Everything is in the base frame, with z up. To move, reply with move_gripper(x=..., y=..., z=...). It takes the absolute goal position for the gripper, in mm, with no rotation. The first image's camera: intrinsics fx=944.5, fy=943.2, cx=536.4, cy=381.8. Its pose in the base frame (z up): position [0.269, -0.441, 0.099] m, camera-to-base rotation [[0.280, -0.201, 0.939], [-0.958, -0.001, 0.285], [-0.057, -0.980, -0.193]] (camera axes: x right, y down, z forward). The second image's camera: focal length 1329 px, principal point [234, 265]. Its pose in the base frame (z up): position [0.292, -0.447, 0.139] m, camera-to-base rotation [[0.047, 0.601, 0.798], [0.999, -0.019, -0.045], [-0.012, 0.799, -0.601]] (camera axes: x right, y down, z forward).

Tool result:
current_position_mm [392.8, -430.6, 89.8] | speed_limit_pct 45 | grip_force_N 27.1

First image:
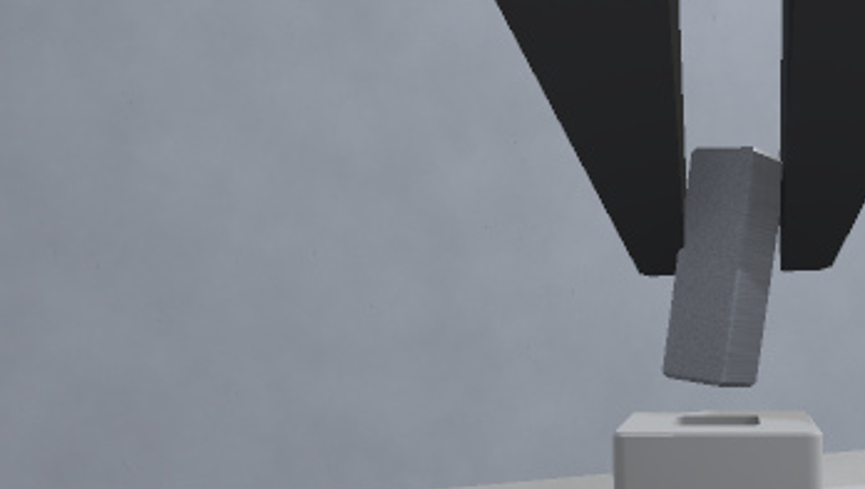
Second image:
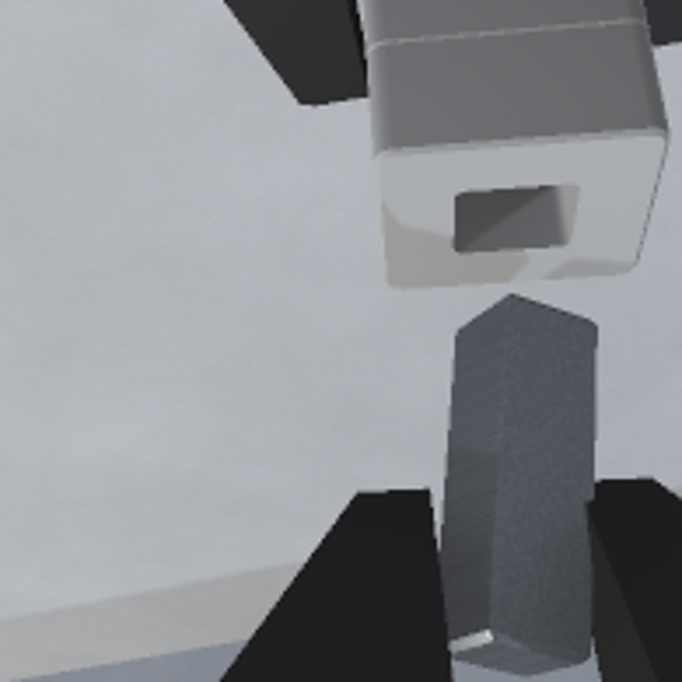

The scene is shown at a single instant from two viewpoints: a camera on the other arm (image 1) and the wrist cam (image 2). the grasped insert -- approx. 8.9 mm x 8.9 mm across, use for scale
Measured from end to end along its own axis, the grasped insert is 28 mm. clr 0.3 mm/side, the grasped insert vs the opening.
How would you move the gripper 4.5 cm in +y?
move_gripper(x=392.8, y=-385.6, z=89.8)

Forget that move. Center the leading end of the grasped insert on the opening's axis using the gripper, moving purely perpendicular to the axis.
move_gripper(x=382.0, y=-432.6, z=91.2)
